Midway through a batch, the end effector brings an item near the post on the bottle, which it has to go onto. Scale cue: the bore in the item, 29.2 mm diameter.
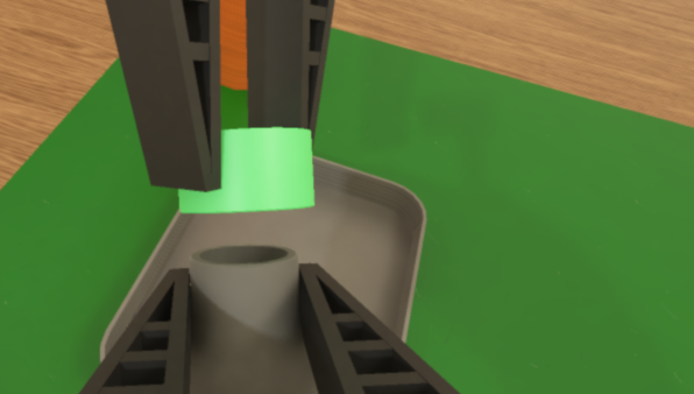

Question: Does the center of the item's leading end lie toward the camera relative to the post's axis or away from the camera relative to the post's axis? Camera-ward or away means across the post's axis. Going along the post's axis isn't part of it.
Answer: Toward
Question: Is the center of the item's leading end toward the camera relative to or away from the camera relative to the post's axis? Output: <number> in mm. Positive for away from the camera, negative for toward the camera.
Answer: -8.4
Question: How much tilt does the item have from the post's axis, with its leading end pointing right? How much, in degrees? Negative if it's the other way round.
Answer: 1
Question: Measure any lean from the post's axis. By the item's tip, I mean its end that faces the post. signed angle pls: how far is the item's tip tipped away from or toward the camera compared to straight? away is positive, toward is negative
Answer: -5°
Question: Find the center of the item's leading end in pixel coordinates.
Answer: (246, 209)
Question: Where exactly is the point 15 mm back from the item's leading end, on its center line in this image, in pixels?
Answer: (243, 146)
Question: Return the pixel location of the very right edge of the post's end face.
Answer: (295, 252)
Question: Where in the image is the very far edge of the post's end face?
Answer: (243, 244)
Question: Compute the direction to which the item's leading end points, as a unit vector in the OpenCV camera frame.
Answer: [0.05, 1.00, 0.03]
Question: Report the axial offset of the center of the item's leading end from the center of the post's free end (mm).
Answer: 12.6 mm
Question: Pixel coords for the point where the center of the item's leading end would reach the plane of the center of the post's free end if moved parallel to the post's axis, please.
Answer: (248, 260)
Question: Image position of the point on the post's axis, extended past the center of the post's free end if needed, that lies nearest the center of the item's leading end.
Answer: (242, 205)
